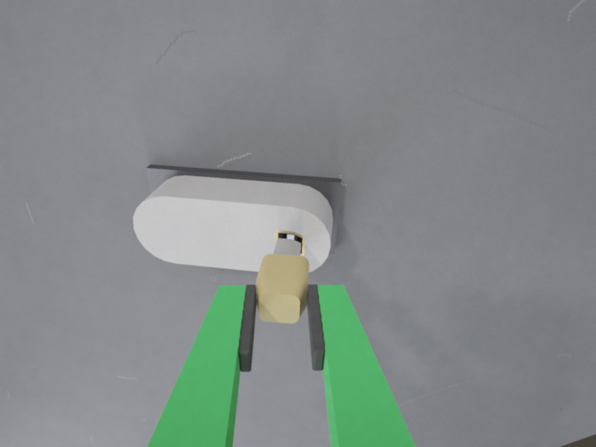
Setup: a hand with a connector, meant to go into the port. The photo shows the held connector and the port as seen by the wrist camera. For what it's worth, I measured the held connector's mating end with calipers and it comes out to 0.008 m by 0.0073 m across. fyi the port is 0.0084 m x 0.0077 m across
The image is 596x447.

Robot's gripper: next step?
Swing the connector's back end 2° left and 6° farther from the camera, pivoting on its tip. Then slide it straight in.
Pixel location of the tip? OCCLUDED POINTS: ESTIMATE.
[288, 250]
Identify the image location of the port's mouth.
[290, 244]
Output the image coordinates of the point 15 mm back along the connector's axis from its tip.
[284, 276]
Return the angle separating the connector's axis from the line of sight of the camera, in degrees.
29
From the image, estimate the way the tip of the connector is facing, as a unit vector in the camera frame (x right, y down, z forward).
[0.06, -0.41, 0.91]
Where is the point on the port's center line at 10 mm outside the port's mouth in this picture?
[285, 263]
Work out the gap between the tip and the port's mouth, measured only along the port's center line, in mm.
3
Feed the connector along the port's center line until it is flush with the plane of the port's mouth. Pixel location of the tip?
[290, 245]
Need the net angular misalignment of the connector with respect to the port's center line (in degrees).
7
